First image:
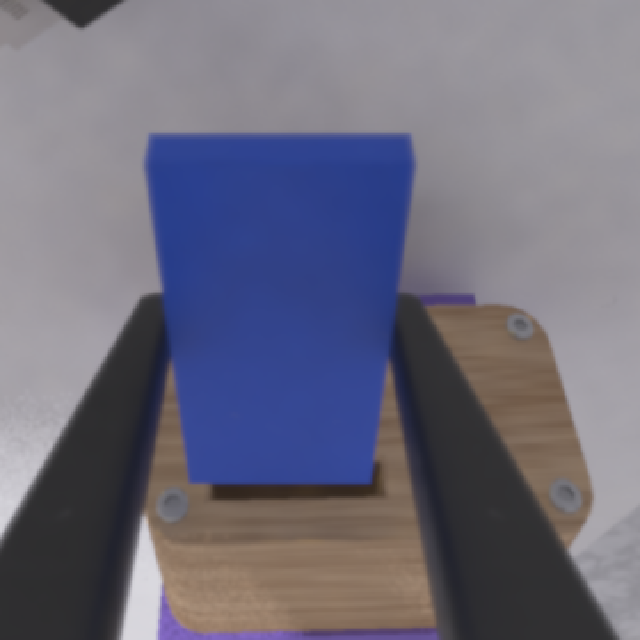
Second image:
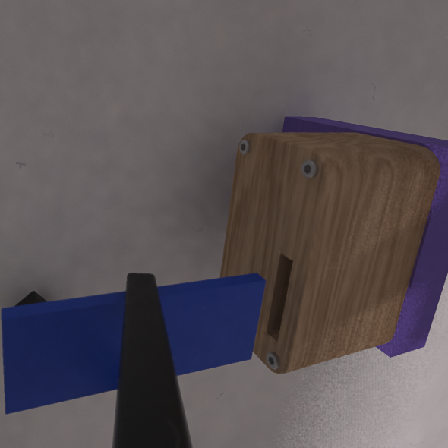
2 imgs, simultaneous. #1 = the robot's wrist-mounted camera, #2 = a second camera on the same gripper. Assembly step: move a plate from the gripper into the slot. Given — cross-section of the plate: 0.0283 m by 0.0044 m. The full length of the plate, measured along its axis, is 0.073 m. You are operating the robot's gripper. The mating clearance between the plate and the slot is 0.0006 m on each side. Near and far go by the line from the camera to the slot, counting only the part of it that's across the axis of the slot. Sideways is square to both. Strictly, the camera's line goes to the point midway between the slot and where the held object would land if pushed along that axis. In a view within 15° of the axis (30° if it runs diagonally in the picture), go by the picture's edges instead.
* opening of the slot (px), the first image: (297, 479)
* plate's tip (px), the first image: (279, 469)
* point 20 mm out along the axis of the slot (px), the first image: (299, 426)
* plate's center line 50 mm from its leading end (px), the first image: (279, 280)
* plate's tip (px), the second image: (254, 316)
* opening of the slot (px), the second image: (277, 298)
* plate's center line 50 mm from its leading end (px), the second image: (96, 345)
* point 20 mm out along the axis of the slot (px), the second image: (224, 309)
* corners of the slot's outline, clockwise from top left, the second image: (278, 253), (291, 261), (275, 342), (264, 332)
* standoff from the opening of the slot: 10.2 mm
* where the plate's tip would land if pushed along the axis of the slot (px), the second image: (280, 310)
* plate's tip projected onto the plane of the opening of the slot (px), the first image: (279, 494)
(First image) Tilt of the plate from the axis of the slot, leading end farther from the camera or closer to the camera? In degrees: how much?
closer, 3°
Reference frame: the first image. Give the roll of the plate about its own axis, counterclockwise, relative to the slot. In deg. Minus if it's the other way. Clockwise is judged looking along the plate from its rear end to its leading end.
-1
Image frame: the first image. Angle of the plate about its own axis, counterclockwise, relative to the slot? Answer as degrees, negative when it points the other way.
-1
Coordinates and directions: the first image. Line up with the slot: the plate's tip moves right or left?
right
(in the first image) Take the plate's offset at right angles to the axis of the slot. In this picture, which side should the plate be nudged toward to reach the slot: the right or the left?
It should be nudged toward the right.
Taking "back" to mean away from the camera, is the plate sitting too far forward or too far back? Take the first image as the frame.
too far forward
